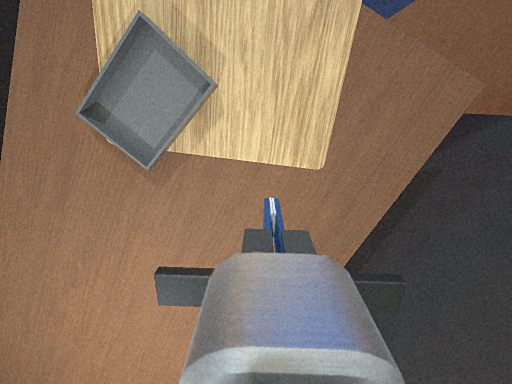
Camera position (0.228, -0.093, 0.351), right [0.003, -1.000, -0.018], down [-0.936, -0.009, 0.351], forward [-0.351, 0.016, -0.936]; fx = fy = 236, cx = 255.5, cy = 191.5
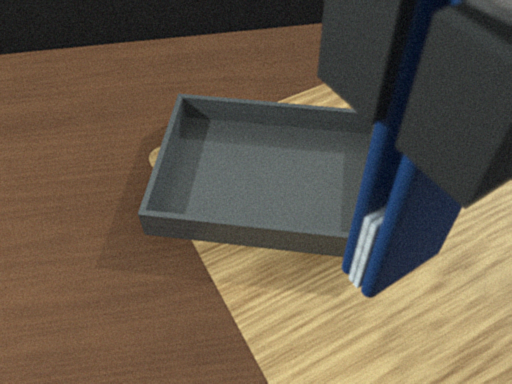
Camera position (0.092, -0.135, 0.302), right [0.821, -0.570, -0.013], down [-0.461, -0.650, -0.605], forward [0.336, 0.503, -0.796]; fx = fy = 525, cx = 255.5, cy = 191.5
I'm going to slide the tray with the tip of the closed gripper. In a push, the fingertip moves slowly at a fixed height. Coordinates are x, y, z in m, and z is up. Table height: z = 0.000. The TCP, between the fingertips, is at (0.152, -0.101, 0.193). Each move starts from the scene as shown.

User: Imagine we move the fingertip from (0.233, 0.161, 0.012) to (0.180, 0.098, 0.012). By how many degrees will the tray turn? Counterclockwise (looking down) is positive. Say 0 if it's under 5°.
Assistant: 33

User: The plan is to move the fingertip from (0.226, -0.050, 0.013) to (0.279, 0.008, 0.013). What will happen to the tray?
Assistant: It slides, and turns counterclockwise by about 25° (seen from above).

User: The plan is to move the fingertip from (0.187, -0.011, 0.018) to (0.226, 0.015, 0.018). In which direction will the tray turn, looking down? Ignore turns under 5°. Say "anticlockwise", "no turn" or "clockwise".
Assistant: anticlockwise
